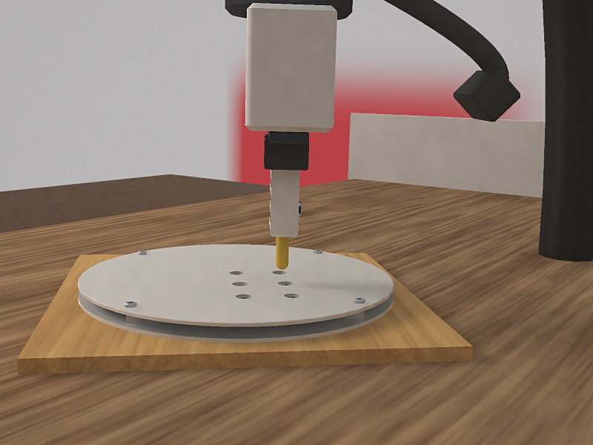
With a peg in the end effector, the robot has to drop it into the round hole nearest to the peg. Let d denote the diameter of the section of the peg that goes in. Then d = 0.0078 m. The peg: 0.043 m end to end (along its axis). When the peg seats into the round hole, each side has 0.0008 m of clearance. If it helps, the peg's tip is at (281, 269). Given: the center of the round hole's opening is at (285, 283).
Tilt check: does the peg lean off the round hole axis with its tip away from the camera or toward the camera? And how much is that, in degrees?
0°

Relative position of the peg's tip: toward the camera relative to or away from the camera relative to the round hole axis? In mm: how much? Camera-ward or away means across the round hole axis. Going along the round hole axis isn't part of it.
Can't tell exactly from this view: somewhere between 4 mm toward and 7 mm away. A closer look or another angle would help.

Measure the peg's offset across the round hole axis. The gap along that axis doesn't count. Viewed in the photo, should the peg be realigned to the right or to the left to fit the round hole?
Right

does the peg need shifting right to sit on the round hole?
yes
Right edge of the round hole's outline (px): (293, 283)
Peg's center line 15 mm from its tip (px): (282, 245)
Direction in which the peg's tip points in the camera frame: [-0.03, 0.98, 0.17]
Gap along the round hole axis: 9 mm
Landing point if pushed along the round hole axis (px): (281, 283)
